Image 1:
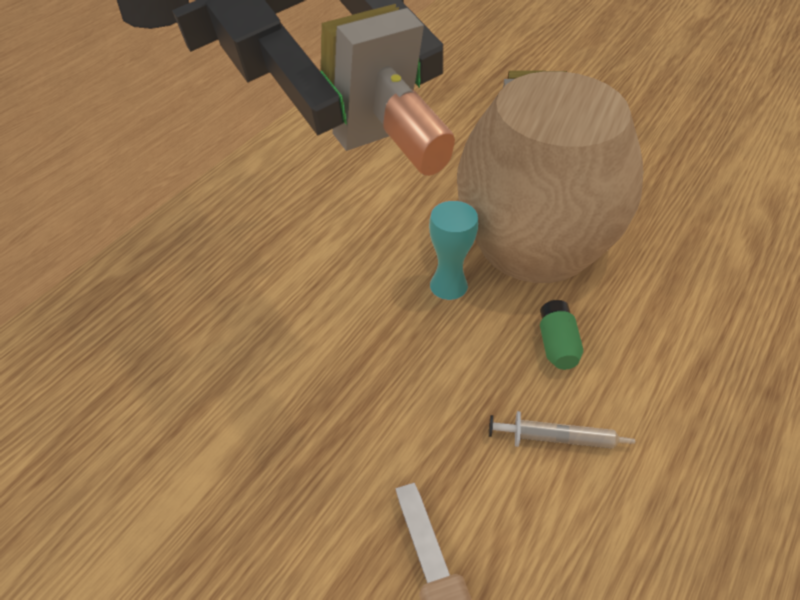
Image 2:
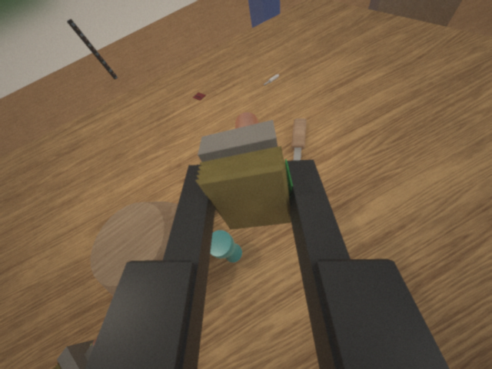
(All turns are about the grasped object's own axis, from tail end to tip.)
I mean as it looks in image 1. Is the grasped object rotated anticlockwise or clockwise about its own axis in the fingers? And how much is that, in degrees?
clockwise, 11°
